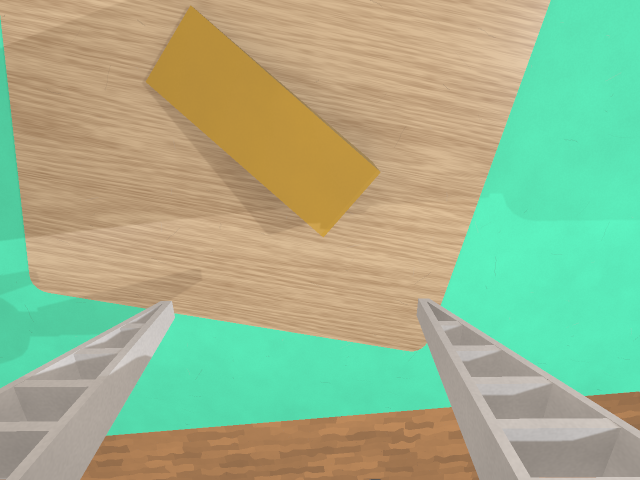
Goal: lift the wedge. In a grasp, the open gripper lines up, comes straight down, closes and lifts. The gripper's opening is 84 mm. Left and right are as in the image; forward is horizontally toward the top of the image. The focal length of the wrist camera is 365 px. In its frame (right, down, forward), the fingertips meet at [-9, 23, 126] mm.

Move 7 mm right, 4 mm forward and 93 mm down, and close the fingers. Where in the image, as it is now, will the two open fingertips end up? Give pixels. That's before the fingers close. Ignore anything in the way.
[246, 216] and [391, 214]

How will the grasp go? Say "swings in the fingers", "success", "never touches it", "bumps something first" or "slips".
slips

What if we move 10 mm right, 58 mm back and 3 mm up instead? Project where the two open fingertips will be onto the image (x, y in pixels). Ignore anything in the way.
[217, 438] and [430, 437]

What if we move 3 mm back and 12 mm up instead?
[159, 337] and [426, 335]

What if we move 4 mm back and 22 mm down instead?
[195, 286] and [402, 284]

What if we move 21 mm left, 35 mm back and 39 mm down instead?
[171, 327] and [346, 326]

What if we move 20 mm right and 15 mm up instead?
[218, 336] and [494, 334]

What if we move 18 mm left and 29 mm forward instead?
[101, 229] and [367, 226]

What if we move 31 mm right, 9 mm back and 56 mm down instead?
[281, 265] and [451, 263]
